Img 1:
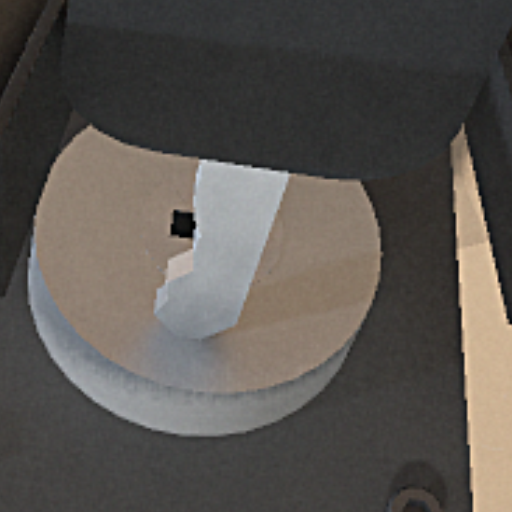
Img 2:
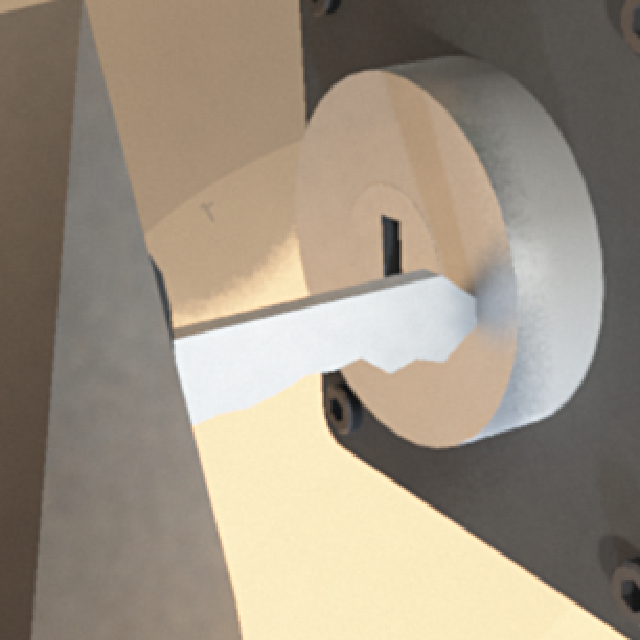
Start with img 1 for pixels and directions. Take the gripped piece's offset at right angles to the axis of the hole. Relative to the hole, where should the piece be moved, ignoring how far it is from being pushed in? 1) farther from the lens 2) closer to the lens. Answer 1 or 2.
1
